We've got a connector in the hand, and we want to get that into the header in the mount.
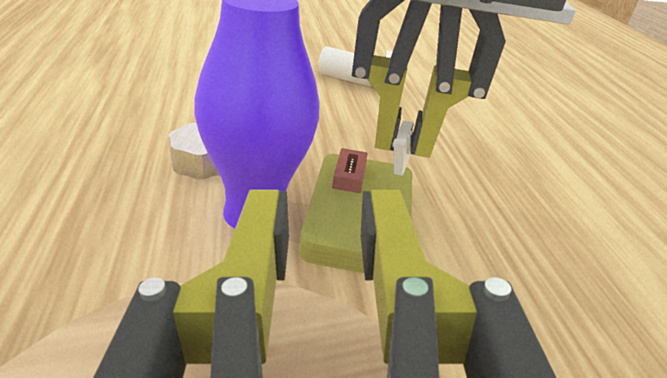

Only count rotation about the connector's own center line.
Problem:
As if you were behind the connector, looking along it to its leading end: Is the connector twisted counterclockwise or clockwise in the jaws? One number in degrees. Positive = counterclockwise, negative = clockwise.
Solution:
-10
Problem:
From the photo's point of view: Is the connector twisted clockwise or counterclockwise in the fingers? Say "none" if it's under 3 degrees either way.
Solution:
clockwise
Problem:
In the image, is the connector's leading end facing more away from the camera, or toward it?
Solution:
away
